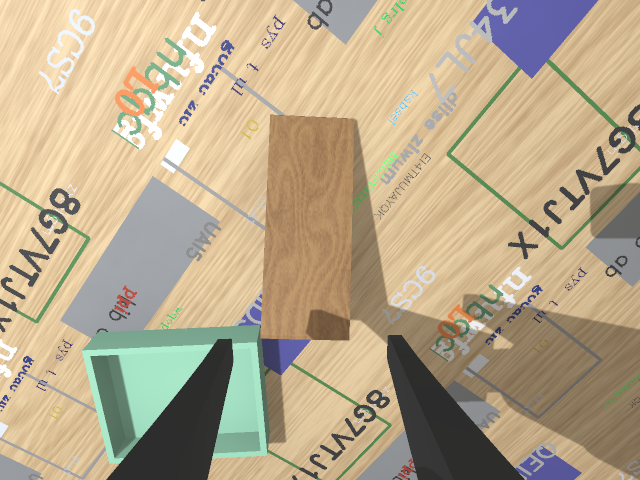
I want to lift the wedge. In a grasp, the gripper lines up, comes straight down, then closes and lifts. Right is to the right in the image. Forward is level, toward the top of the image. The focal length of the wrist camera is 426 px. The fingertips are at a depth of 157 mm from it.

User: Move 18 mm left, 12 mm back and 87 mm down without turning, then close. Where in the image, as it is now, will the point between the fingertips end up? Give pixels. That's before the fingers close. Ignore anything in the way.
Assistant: (277, 282)

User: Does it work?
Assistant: No
